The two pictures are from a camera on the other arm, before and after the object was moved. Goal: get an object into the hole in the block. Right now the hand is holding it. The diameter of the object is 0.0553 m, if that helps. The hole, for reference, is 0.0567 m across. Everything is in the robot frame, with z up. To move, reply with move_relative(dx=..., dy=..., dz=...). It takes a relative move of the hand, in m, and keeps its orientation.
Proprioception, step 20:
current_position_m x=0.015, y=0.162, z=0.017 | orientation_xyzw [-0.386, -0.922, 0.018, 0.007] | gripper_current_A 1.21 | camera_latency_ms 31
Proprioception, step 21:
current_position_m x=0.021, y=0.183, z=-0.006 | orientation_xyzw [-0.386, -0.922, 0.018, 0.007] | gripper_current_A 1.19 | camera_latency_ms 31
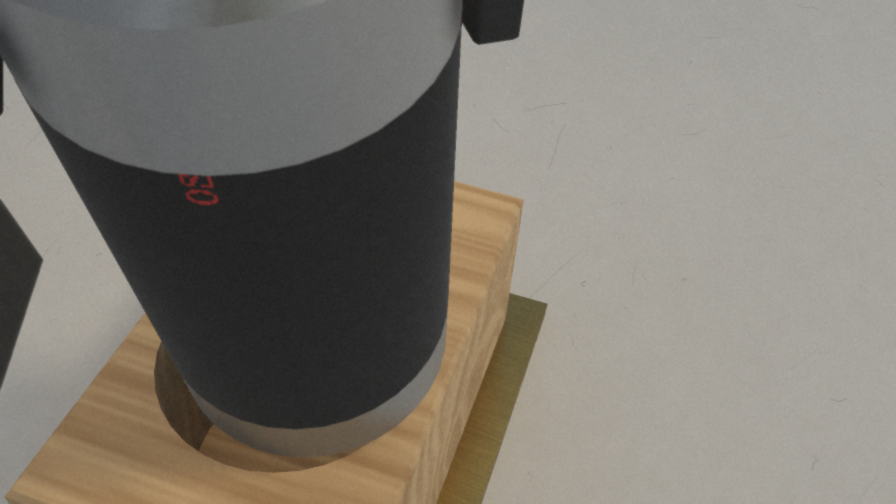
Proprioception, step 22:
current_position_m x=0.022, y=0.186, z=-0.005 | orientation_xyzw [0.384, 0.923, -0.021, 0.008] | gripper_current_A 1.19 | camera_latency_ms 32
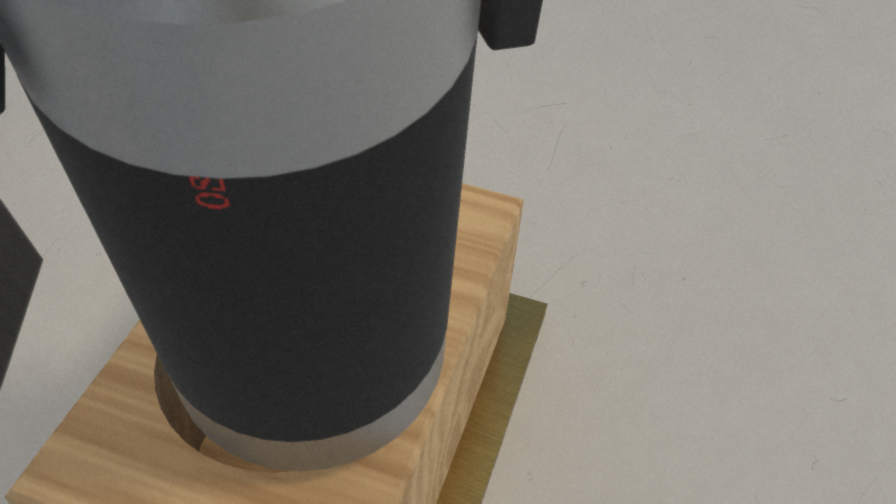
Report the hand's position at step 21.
x=0.021, y=0.183, z=-0.006

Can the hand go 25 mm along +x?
move_relative(dx=0.025, dy=0.000, dz=0.000)
